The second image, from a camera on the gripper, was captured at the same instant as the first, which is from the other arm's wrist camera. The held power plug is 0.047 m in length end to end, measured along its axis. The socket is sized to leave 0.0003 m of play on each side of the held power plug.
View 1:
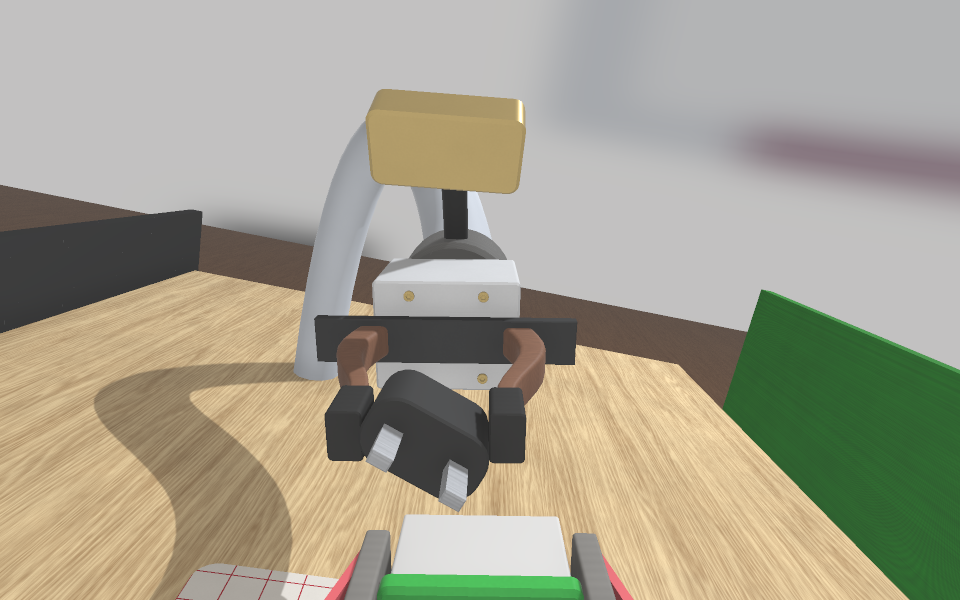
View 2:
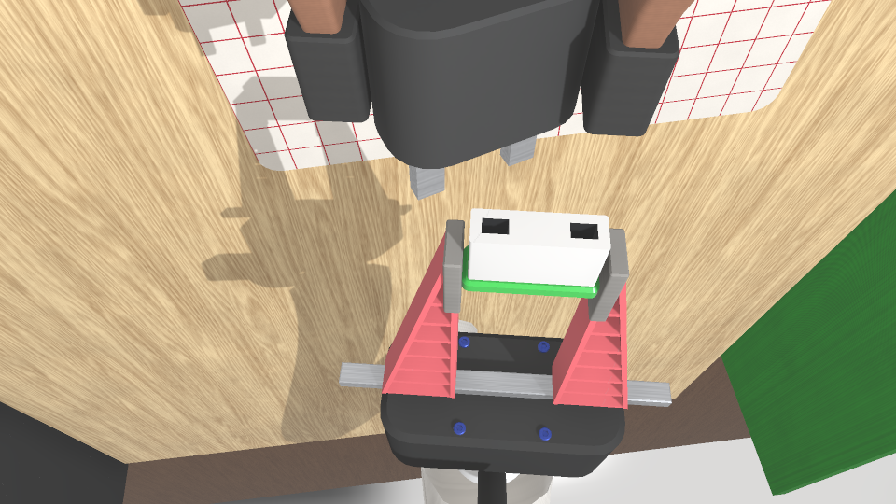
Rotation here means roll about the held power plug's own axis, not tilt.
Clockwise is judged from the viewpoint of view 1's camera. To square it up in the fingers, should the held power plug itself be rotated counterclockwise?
Yes
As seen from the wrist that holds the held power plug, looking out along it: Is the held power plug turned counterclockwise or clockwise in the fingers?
Counterclockwise
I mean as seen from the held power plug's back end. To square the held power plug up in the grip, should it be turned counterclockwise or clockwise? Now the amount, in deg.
30 degrees clockwise
